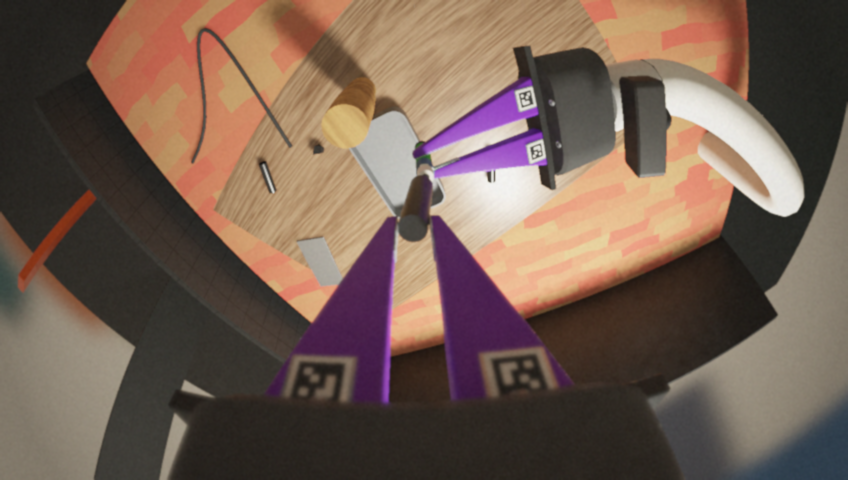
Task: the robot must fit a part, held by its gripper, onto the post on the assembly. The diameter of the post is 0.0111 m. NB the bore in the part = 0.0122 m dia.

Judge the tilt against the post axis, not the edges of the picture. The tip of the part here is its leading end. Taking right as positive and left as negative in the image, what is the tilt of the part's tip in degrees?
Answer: 6°

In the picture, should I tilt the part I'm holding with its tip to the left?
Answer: Yes

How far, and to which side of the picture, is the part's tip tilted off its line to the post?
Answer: 6° to the right

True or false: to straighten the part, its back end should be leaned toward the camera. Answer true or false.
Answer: false

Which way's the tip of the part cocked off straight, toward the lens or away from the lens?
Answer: Away

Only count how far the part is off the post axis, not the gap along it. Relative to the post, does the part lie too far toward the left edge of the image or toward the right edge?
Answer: It lies too far toward the left edge.

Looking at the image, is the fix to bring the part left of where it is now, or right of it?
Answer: The fix is to bring it right.

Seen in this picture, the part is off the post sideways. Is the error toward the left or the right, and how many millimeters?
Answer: Toward the left, 3.2 mm
